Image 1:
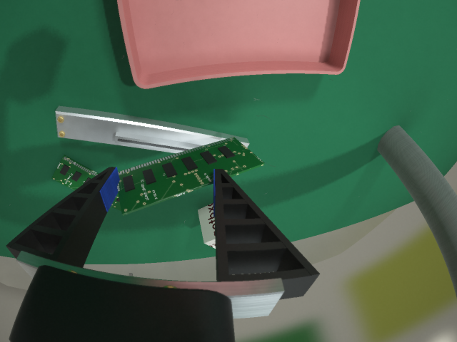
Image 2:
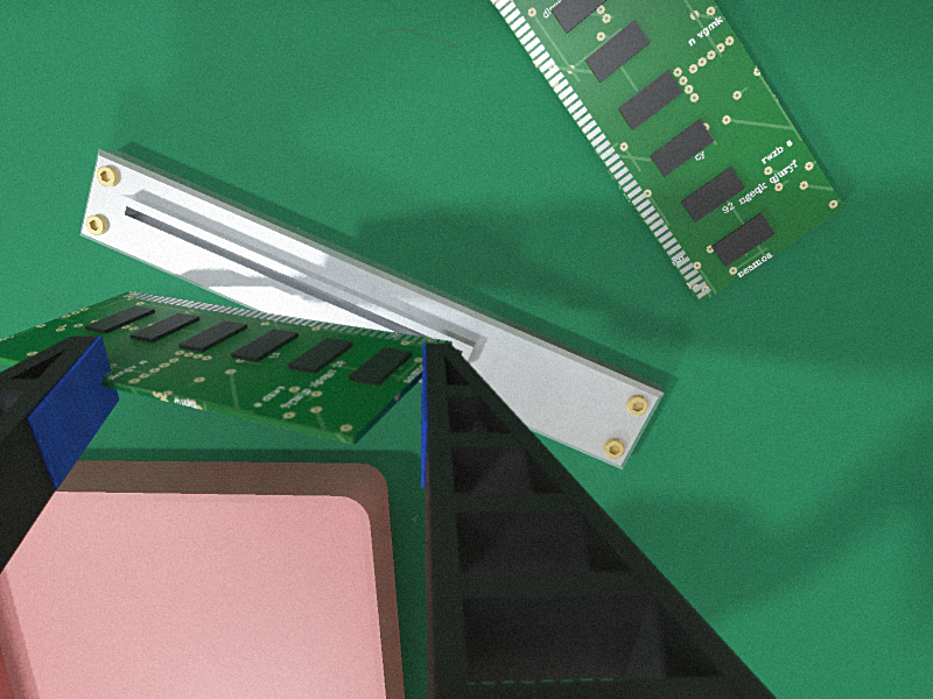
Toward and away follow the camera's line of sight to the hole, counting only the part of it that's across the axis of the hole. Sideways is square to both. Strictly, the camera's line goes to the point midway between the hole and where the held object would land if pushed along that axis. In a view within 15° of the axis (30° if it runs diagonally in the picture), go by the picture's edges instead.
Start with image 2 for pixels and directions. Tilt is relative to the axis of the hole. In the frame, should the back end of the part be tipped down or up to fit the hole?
up
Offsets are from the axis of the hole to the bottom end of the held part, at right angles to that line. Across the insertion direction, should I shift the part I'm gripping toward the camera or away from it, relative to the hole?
I should shift it toward the camera.
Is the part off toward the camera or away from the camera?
away from the camera
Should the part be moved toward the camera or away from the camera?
toward the camera
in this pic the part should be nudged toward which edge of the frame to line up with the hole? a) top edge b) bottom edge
a
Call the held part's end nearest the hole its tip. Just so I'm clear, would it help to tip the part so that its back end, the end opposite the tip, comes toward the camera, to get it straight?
Yes
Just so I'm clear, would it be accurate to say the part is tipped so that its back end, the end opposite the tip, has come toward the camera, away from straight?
No
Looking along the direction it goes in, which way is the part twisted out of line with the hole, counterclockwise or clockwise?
It's twisted 21° counterclockwise out of line.
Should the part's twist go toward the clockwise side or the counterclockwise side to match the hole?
clockwise
